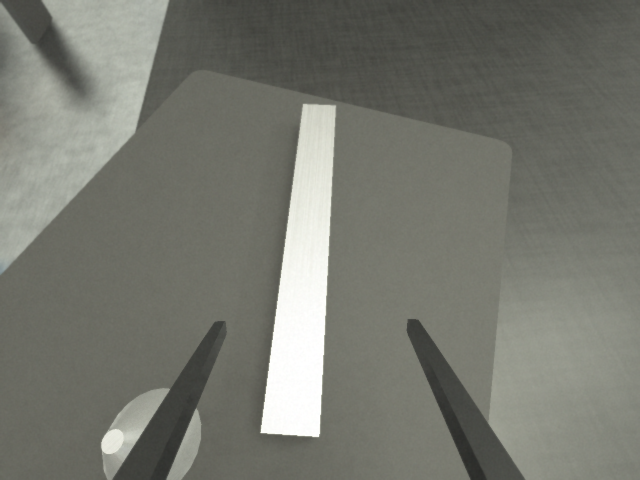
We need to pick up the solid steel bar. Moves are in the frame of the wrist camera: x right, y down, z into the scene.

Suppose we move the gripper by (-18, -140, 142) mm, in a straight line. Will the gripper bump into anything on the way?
No
